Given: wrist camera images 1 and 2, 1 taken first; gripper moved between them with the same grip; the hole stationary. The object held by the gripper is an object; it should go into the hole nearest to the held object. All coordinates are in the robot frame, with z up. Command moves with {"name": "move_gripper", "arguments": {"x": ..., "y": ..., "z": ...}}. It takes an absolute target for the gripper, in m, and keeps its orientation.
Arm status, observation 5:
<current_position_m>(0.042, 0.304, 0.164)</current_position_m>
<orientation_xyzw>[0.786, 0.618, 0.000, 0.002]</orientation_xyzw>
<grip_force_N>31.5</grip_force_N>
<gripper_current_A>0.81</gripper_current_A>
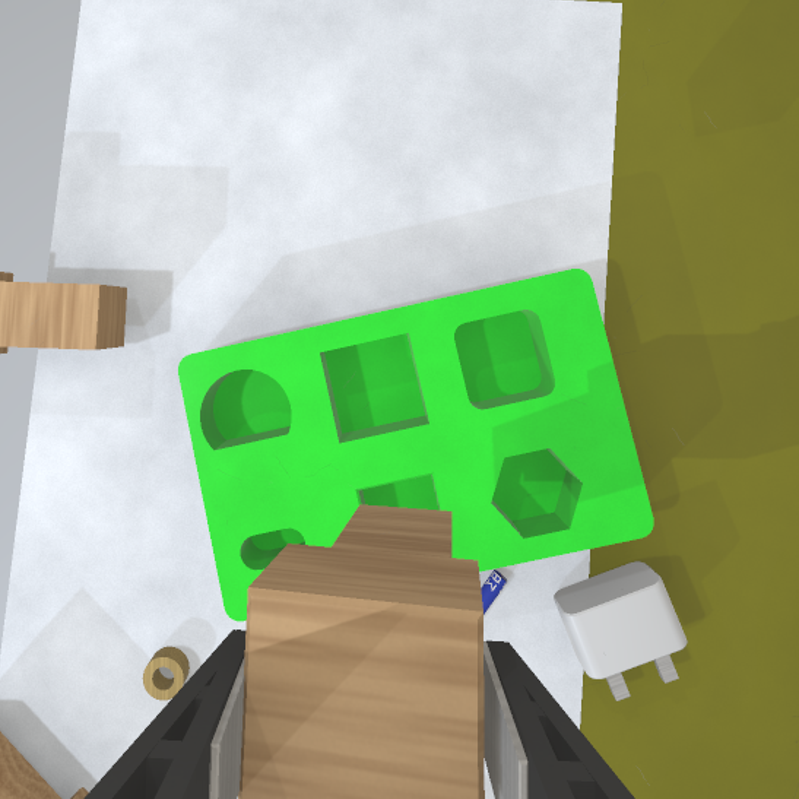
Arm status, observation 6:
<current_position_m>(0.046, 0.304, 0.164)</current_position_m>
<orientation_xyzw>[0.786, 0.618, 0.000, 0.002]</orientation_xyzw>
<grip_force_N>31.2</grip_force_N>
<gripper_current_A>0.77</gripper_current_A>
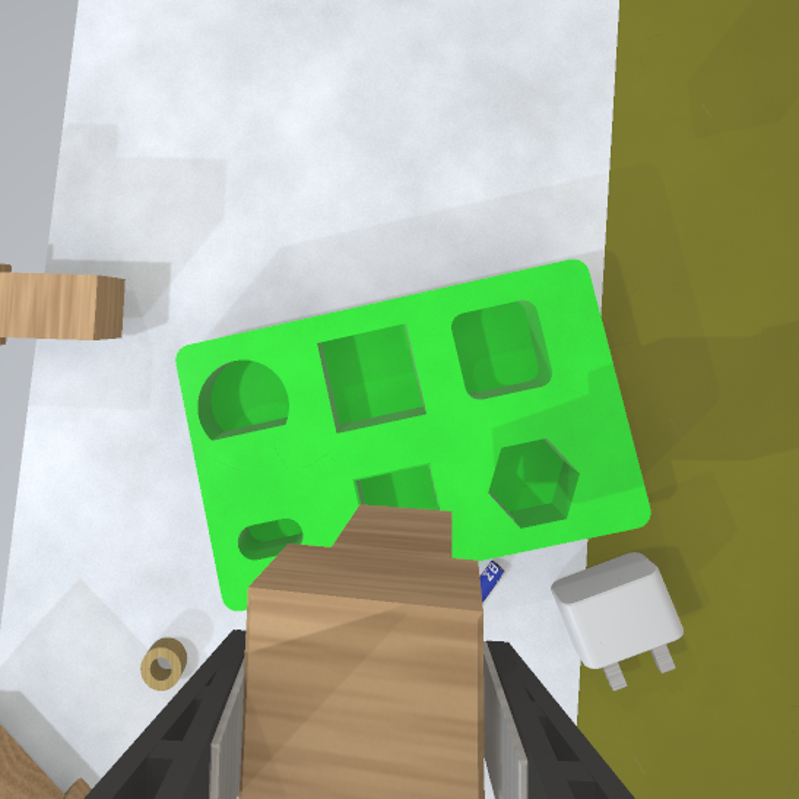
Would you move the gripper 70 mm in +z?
{"name": "move_gripper", "arguments": {"x": 0.046, "y": 0.304, "z": 0.234}}

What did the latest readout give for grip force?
31.2 N

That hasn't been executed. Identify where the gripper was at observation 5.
(0.042, 0.304, 0.164)
